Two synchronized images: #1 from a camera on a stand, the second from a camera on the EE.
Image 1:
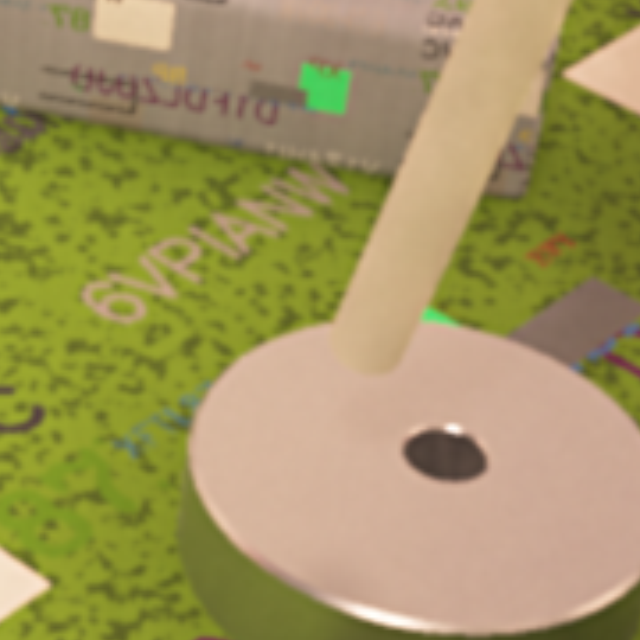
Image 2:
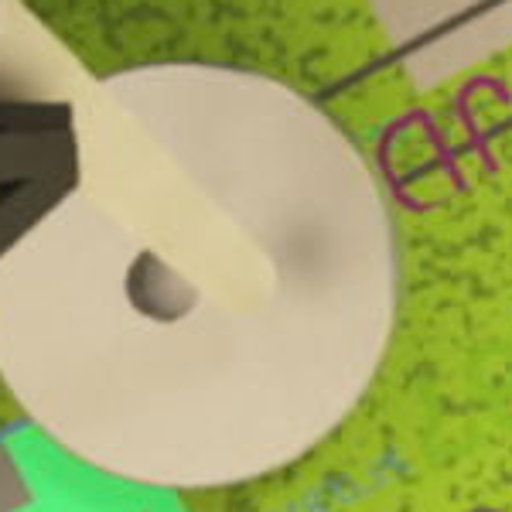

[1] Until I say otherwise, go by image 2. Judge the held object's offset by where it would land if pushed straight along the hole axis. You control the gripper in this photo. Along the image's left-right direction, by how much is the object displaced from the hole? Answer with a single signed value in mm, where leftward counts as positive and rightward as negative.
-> -14.4 mm
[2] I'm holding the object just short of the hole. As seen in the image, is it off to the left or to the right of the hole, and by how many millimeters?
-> To the right, 14.4 mm
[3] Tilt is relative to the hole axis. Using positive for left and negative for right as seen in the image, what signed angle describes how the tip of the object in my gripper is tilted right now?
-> -1.7°
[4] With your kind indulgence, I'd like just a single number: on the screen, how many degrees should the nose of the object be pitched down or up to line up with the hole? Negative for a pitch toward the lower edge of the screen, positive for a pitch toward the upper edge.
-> +15.6°
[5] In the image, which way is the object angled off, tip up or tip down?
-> Tip down
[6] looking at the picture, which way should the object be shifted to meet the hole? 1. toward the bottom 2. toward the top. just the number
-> 1
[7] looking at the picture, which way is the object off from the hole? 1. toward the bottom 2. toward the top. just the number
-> 2
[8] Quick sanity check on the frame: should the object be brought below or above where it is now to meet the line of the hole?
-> Below
